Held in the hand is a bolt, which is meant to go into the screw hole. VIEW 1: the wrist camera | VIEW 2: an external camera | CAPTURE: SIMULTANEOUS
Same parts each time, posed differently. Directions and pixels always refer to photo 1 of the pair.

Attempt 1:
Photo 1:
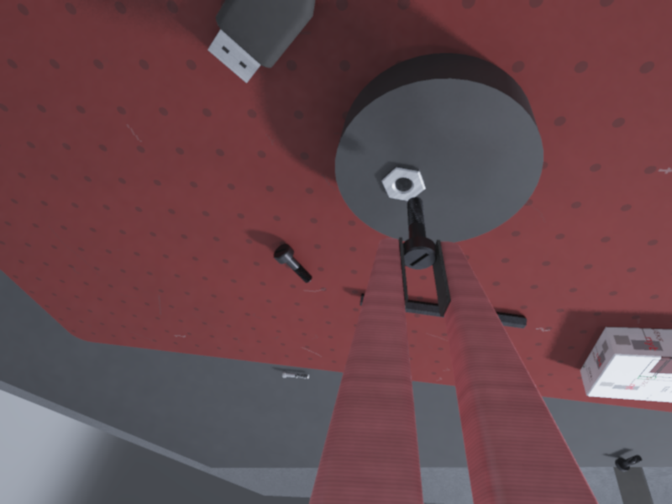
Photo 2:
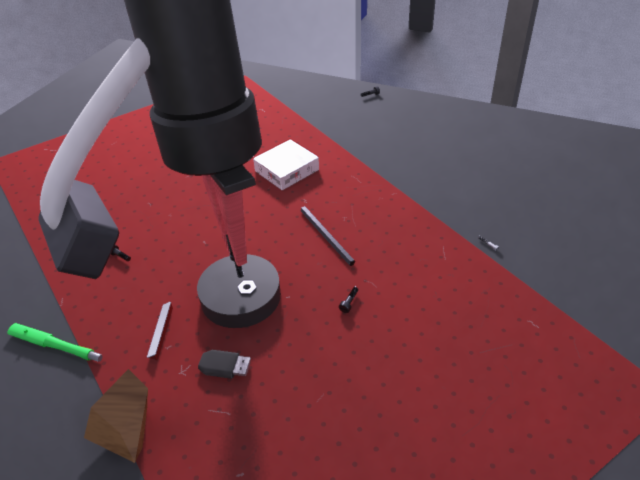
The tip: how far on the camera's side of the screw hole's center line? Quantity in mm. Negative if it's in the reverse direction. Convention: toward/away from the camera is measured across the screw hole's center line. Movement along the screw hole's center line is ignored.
+1.6
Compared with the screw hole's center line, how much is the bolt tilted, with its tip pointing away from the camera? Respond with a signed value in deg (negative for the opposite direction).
0
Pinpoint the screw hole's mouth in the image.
(403, 185)
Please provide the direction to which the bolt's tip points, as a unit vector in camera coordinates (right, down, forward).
[0.08, -0.75, 0.66]

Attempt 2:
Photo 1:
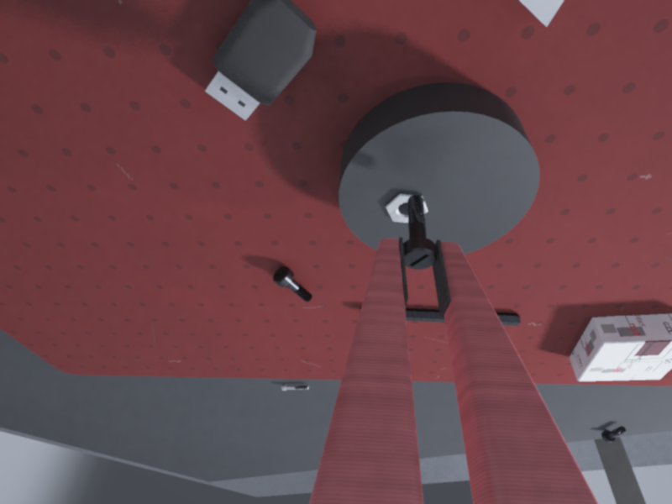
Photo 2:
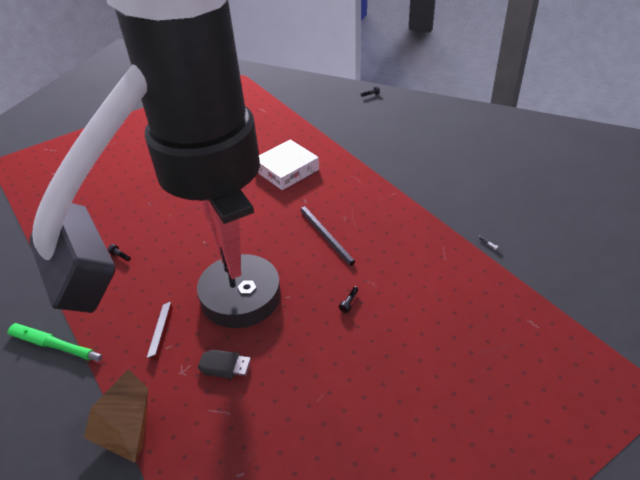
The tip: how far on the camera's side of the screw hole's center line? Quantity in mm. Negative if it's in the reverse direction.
+10.0
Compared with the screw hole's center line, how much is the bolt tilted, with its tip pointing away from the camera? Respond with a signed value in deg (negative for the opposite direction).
-1
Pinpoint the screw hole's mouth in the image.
(406, 210)
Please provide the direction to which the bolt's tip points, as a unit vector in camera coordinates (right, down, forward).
[0.08, -0.78, 0.62]

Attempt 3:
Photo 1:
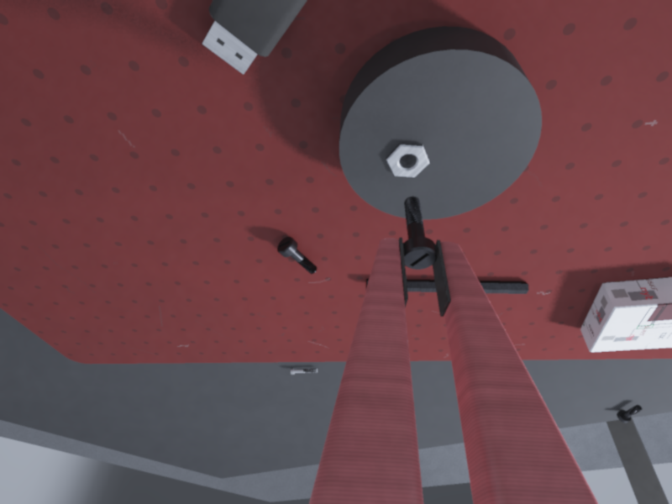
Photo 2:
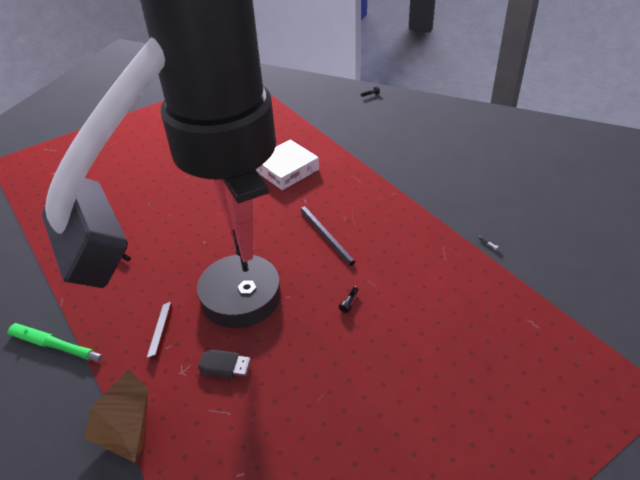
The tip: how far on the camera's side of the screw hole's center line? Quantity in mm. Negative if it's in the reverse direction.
-1.4
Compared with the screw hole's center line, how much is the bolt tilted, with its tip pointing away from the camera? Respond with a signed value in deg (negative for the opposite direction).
0
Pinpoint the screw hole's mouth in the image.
(407, 162)
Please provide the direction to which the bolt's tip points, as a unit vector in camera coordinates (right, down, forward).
[0.04, -0.76, 0.65]

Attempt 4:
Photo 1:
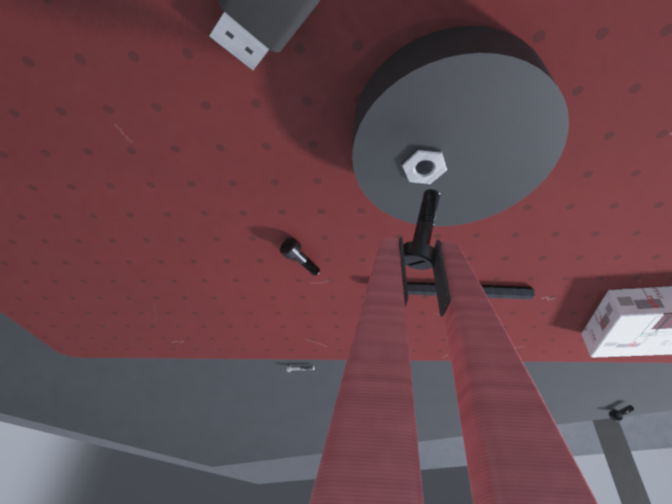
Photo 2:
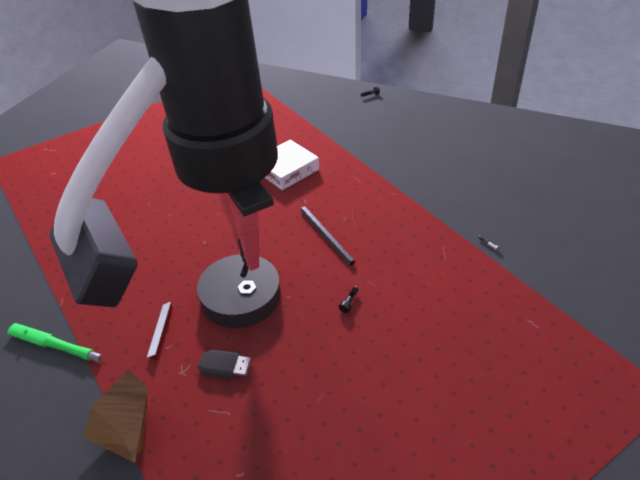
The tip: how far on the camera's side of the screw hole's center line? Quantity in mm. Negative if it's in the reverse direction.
+0.7
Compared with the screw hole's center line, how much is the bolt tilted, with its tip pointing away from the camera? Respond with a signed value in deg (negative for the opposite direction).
-10
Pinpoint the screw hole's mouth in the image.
(424, 168)
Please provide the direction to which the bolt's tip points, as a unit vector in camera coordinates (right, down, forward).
[0.28, -0.88, 0.39]

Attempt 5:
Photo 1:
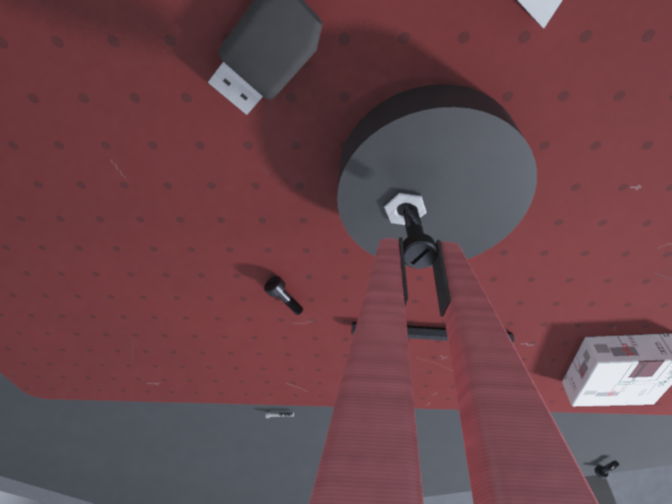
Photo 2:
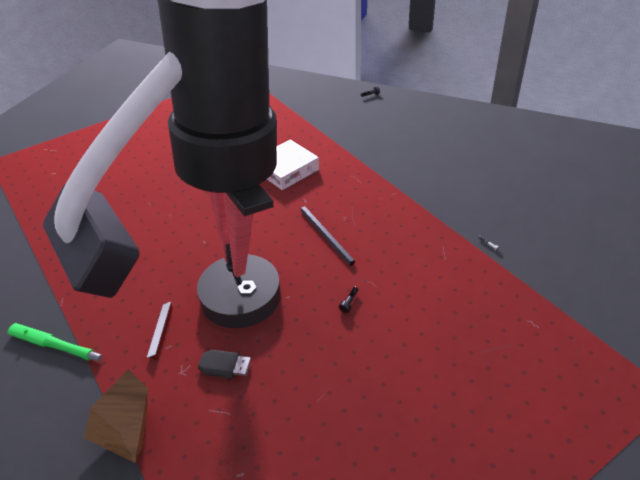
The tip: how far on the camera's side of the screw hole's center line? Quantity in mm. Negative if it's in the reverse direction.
+5.0
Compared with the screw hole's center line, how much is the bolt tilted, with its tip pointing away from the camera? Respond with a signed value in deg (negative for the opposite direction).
+6
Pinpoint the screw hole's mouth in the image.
(405, 210)
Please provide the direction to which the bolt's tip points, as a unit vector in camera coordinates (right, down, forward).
[0.03, -0.61, 0.79]

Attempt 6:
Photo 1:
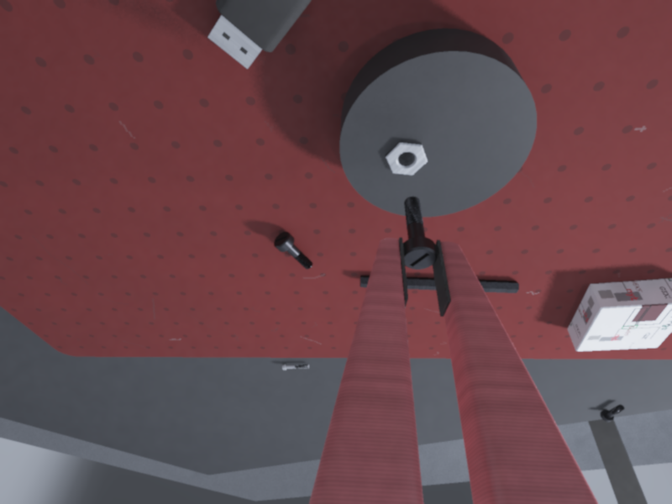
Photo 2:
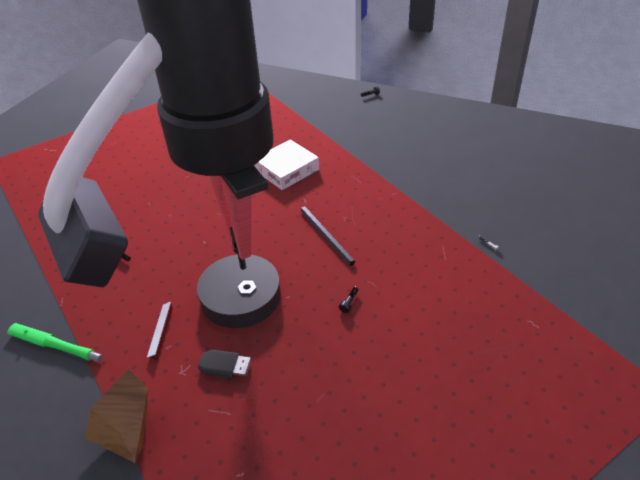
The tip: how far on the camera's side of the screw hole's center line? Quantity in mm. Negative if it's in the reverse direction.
0.0
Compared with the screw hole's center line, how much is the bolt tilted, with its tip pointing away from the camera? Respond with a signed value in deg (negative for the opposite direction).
0
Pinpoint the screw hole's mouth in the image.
(406, 160)
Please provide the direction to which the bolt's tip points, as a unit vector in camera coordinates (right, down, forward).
[0.04, -0.76, 0.65]
